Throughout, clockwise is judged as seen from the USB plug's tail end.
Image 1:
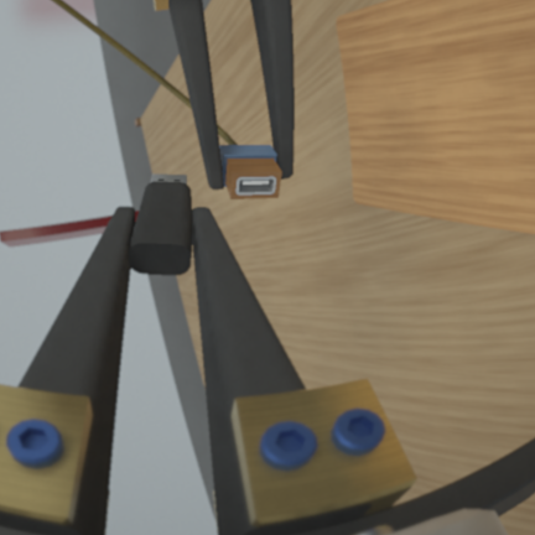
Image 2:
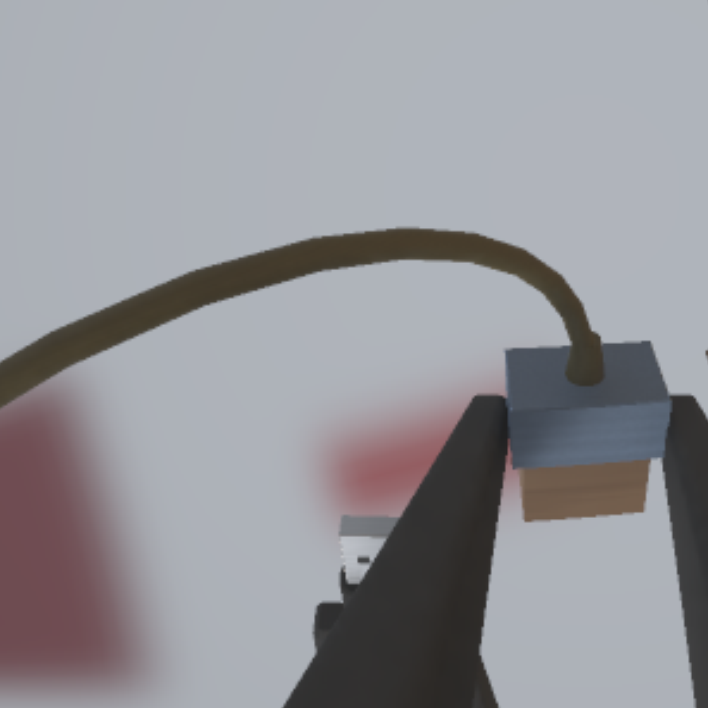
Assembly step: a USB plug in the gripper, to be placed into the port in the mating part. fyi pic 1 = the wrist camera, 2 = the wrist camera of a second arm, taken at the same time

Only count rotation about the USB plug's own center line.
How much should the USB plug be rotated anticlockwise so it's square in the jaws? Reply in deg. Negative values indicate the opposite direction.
0

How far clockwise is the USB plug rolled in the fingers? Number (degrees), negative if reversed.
0
